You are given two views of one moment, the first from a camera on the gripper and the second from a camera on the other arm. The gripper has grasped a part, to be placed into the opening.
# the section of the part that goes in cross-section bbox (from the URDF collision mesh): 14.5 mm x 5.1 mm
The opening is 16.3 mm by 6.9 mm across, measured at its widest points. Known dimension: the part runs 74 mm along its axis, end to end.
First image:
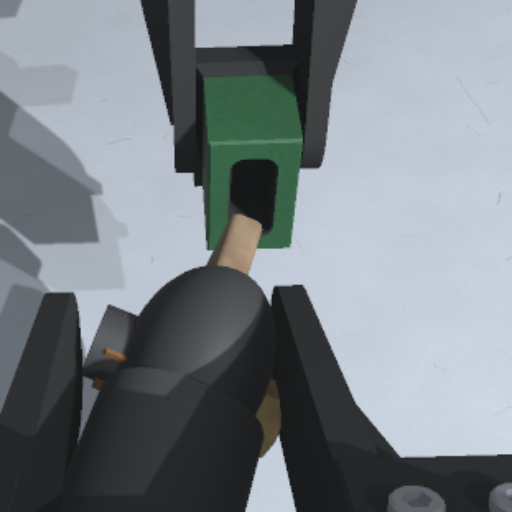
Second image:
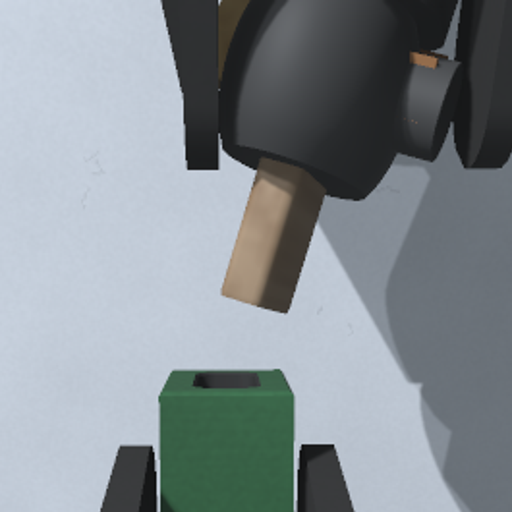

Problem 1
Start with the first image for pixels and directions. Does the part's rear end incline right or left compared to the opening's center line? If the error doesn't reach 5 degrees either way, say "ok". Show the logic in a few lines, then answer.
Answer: Leading end at [234, 245]
30 mm back along its center line: [182, 404]
If it were straight, that would be at [248, 409]
The difference has a component of 66.2 px left
At about 7.49 px/mm, that's 66.2 / 7.49 = 8.8 mm
Its rear end leans asin(8.8 / 30) = 17° that way, so its leading end points right
=> left

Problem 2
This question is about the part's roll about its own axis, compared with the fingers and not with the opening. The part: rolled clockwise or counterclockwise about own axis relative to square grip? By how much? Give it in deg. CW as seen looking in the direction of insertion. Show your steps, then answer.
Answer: Across its leading end, its midline runs from [219, 239] to [248, 251]
Square in the fingers, that would run from [218, 242] to [249, 248]
So it's rolled about 17° clockwise
=> clockwise, 17 degrees

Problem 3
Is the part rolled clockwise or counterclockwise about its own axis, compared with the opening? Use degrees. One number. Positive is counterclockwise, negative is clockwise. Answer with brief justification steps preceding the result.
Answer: Across its leading end, its midline runs from [219, 239] to [248, 251]
Matched to the opening, that would run from [218, 242] to [249, 248]
So it's rolled about 17° clockwise
=> -17

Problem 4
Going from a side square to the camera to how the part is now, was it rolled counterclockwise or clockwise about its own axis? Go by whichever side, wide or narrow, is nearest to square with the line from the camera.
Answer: clockwise
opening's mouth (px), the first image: [252, 199]
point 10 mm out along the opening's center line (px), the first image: [257, 245]
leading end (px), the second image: [255, 305]
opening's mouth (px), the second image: [226, 379]
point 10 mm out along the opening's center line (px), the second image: [226, 291]
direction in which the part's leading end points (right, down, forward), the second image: [-0.29, 0.94, 0.17]
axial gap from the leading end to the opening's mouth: 8.4 mm
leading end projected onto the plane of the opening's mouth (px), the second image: [255, 378]
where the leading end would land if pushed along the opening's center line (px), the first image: [230, 207]

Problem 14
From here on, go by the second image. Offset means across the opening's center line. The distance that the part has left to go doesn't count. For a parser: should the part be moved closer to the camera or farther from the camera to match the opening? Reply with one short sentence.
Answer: It should be moved closer to the camera.

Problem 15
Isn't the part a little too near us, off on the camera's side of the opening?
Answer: No
